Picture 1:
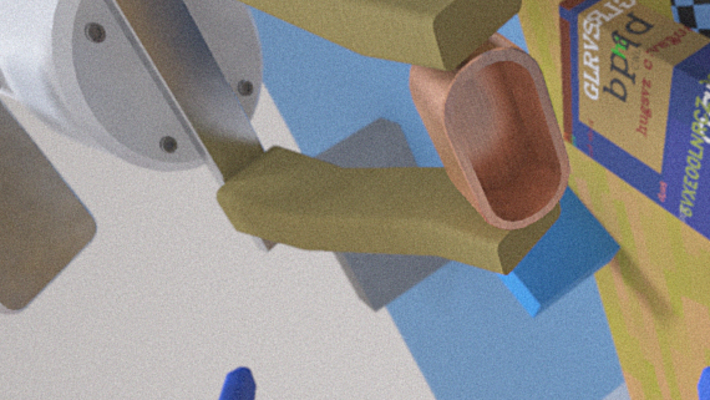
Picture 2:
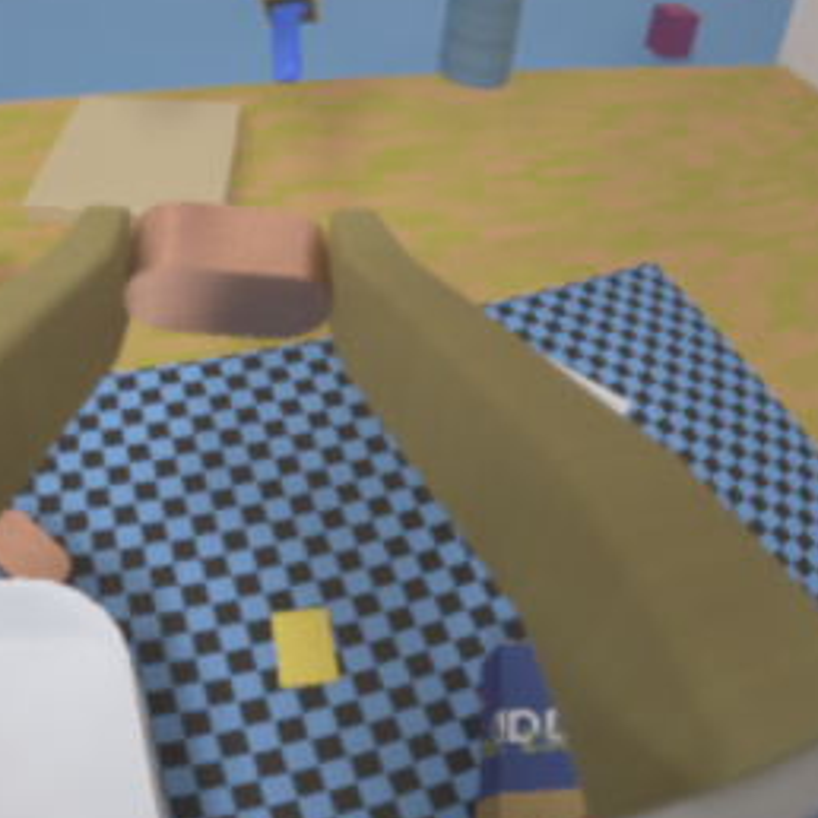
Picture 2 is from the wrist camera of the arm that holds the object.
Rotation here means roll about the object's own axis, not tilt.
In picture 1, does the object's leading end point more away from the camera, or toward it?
toward
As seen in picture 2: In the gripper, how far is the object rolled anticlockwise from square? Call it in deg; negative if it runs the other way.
-7
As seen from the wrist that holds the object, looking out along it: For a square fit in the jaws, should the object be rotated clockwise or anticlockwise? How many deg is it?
7° anticlockwise
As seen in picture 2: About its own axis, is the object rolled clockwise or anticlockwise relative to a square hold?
clockwise
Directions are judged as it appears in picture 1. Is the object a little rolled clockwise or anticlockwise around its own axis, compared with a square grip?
anticlockwise
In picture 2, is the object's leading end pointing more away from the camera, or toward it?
away
